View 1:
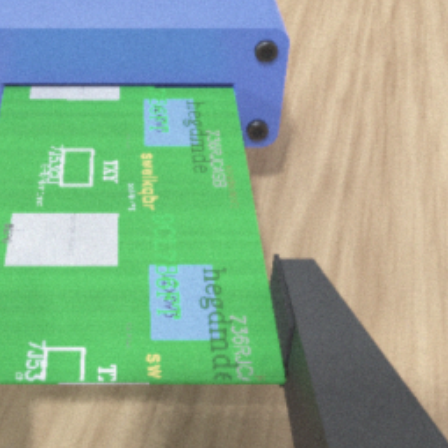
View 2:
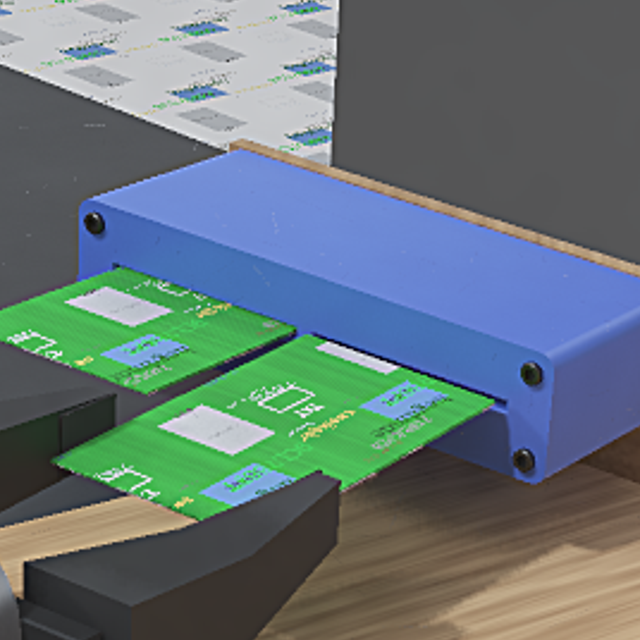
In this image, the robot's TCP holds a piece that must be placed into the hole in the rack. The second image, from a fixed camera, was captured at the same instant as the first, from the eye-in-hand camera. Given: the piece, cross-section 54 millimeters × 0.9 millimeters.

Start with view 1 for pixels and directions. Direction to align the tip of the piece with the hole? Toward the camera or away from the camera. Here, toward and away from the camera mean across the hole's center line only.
away
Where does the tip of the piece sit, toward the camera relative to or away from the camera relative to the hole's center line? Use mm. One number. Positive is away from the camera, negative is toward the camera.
-1.8
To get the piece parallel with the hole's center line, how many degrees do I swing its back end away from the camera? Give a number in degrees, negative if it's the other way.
-3
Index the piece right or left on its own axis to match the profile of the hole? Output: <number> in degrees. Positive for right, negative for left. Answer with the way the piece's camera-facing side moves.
0
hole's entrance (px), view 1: x=119, y=89
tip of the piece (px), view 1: x=119, y=88
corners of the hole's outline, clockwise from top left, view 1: x=4, y=85, x=234, y=85, x=233, y=93, x=4, y=93
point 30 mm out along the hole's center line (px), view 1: x=120, y=160
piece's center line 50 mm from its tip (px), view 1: x=118, y=231
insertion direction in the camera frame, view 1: [-0.01, -0.60, 0.80]
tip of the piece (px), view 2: x=400, y=368
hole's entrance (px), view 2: x=407, y=372
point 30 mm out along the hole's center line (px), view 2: x=328, y=409
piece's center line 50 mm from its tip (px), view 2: x=261, y=441
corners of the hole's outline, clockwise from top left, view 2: x=312, y=334, x=506, y=402, x=505, y=411, x=312, y=343
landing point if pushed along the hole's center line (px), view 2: x=407, y=365
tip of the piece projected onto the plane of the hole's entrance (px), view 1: x=119, y=82
